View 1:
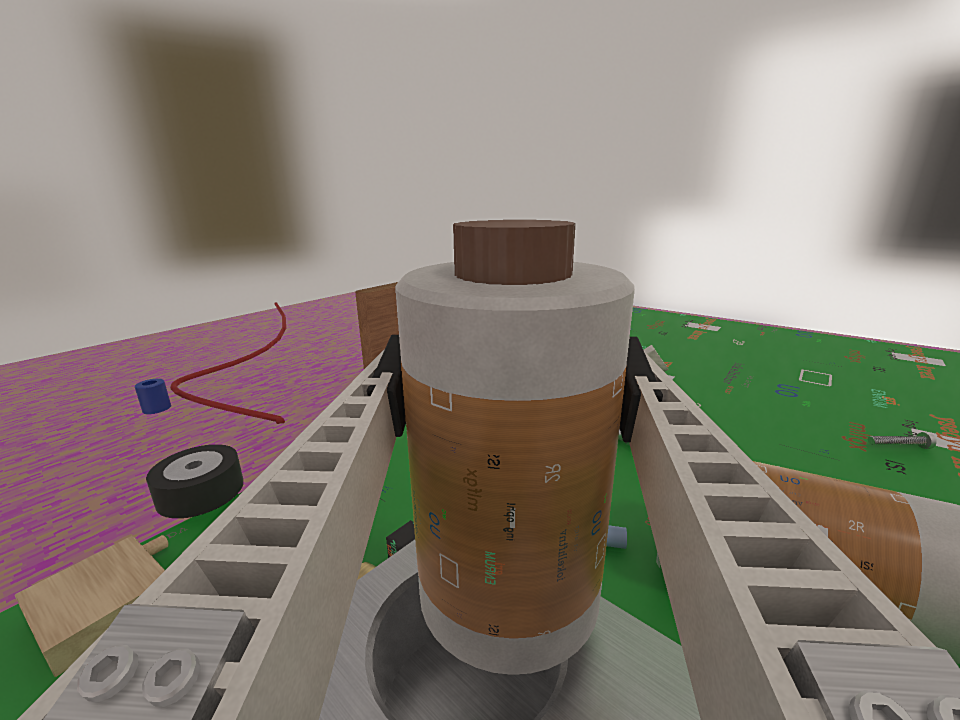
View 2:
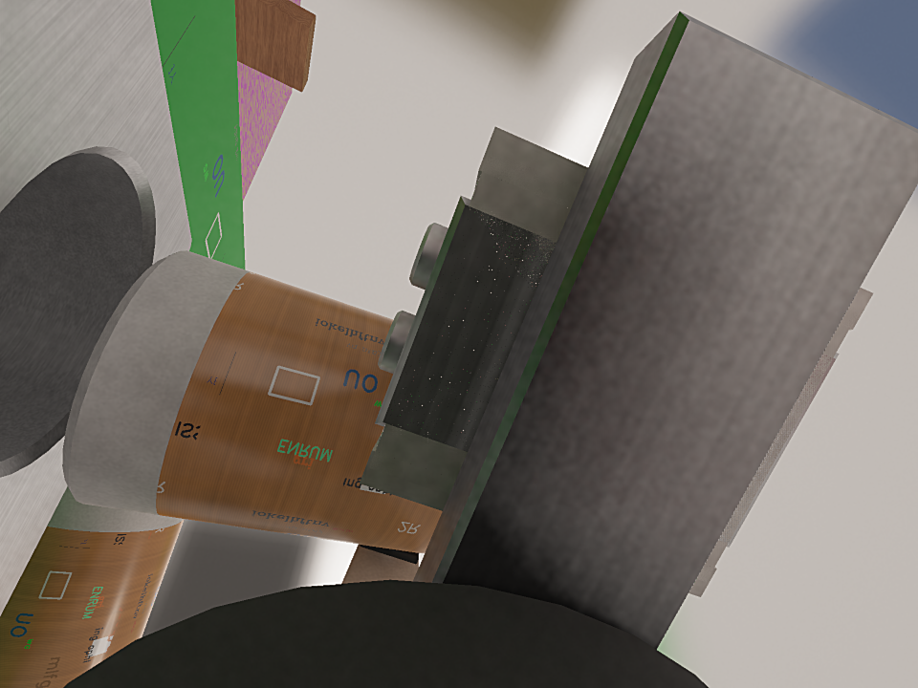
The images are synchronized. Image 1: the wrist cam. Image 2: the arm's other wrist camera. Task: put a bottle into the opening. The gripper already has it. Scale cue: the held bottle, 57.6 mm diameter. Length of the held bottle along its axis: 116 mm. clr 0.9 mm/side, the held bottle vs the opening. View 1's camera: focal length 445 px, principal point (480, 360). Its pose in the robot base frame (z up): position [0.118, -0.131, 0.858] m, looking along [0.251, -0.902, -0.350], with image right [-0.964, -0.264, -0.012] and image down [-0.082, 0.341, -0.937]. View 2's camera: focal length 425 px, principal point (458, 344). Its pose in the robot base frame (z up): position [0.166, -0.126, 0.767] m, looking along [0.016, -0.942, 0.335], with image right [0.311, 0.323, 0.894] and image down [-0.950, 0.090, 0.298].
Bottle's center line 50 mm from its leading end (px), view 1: (510, 459)
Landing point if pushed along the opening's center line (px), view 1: (508, 610)

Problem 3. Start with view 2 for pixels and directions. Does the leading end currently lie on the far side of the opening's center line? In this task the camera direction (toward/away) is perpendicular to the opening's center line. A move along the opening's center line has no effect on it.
Yes

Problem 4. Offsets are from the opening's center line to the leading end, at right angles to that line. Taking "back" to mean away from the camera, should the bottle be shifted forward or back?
forward
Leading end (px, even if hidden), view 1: (508, 590)
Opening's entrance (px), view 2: (78, 311)
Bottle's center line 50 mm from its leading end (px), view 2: (354, 420)
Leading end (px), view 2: (138, 368)
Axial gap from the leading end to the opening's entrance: 9.2 mm
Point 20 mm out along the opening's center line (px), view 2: (192, 342)
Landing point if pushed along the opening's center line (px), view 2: (90, 356)
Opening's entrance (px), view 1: (467, 635)
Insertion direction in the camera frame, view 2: [-0.89, -0.30, -0.33]
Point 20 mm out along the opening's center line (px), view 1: (465, 587)

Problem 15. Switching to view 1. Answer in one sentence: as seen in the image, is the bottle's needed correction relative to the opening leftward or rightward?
Its needed correction is leftward.

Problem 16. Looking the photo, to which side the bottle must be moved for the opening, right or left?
Left

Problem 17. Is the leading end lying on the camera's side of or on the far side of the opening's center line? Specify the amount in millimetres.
Far side, 8.8 mm
